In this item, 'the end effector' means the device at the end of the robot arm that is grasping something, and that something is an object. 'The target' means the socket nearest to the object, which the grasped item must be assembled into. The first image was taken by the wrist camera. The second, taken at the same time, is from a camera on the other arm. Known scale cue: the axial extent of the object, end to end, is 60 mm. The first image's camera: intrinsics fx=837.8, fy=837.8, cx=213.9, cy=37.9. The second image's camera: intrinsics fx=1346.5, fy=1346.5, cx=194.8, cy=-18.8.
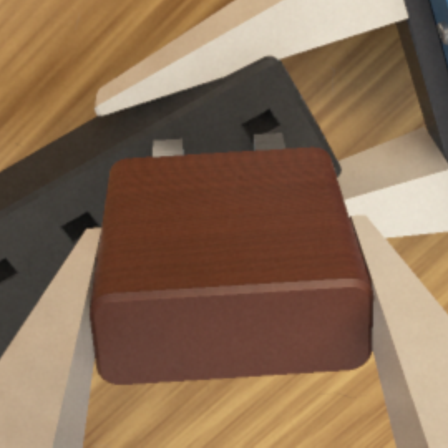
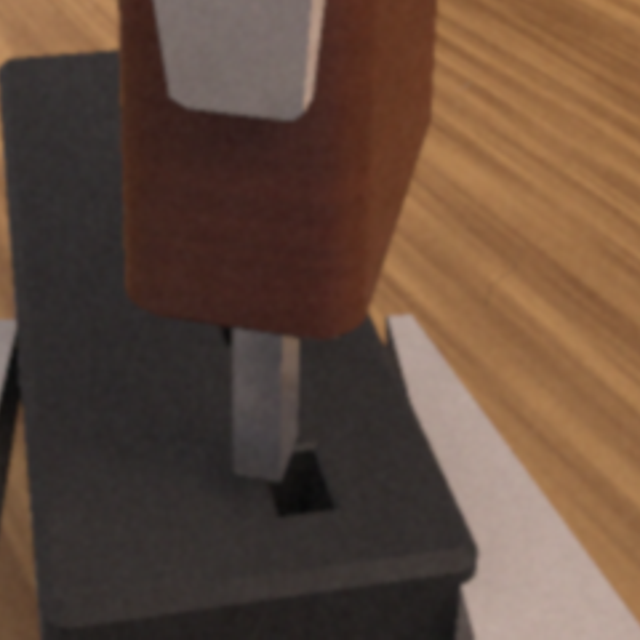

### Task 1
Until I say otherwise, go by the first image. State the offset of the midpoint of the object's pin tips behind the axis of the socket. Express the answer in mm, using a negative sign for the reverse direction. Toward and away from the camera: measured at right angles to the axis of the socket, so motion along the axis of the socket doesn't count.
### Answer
-2.4
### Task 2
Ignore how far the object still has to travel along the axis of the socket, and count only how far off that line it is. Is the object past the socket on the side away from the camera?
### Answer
No
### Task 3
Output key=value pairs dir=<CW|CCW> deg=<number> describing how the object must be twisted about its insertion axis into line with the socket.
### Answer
dir=CCW deg=26
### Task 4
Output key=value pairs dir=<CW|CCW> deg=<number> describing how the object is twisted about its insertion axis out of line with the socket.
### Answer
dir=CW deg=26
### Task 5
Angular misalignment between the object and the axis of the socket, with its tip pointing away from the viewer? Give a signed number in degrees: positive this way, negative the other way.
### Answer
-1
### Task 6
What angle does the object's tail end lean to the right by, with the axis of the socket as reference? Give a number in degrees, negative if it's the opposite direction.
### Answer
-5
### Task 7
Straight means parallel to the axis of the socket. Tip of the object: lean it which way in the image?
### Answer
Left
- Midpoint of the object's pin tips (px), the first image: [218, 143]
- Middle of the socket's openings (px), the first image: [218, 149]
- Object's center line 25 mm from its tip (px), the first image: [223, 208]
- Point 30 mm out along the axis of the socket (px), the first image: [238, 224]
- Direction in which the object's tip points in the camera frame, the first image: [-0.04, -0.39, 0.92]
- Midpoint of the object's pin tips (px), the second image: [294, 383]
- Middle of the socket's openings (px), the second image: [268, 391]
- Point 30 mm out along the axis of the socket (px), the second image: [275, 104]
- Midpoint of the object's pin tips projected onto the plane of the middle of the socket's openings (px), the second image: [294, 395]
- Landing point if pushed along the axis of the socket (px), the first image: [217, 140]
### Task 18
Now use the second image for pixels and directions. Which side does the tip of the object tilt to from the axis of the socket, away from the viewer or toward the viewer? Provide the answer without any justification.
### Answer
Toward
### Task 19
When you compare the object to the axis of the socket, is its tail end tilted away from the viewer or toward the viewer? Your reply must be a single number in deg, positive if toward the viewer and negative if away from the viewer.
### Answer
-5
